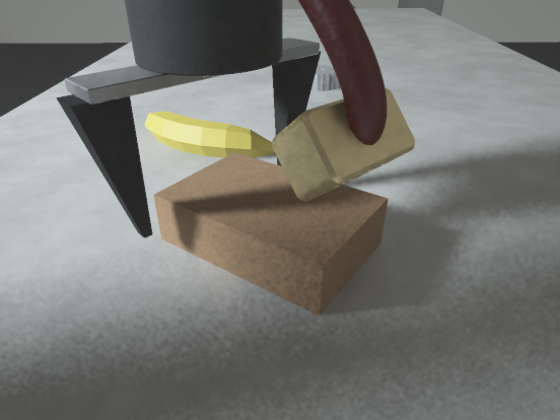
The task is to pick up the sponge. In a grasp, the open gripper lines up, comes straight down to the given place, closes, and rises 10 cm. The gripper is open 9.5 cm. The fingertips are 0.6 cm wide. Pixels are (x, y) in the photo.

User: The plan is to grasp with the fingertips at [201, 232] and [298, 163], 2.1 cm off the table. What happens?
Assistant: It's held firmly, and lifts cleanly.
